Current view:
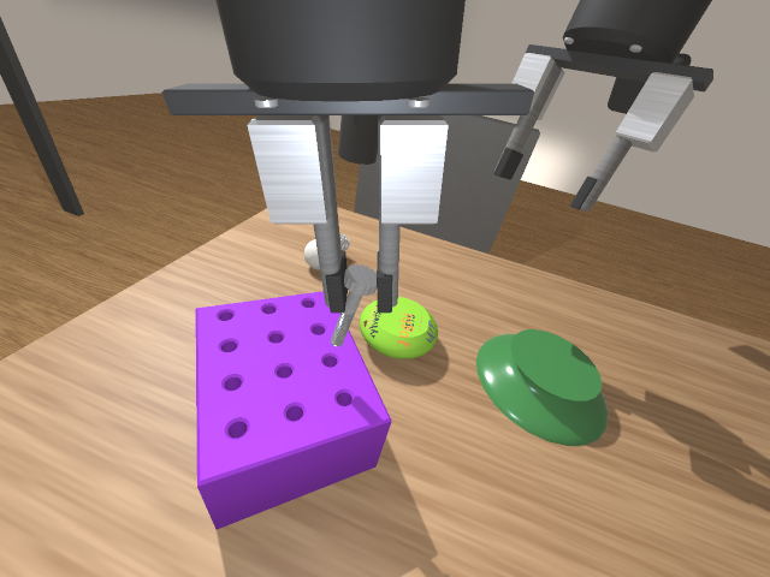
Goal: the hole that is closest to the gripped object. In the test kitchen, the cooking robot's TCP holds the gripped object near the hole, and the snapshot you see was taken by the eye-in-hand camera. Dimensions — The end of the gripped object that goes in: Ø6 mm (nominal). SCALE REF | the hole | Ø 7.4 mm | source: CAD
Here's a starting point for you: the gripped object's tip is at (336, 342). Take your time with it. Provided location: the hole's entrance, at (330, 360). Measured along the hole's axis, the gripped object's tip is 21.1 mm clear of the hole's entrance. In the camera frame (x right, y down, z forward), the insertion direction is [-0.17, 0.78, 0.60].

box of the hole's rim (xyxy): [323, 354, 337, 365]
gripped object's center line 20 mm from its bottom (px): (348, 312)
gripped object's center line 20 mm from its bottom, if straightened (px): (340, 310)
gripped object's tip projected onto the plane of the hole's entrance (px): (333, 370)
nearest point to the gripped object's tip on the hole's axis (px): (333, 332)
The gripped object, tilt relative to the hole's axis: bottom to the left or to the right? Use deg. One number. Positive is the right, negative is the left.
-10
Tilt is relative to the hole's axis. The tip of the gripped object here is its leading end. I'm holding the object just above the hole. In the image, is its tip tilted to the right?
No
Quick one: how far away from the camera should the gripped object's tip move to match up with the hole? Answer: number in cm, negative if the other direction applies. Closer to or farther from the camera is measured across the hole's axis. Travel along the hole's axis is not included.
0.63
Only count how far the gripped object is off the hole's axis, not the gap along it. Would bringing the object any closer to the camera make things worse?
Yes
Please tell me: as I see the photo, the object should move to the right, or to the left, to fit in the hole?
To the left
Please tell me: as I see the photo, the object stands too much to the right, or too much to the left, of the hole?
Too much to the right
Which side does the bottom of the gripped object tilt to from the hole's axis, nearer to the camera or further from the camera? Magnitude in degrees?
1° further
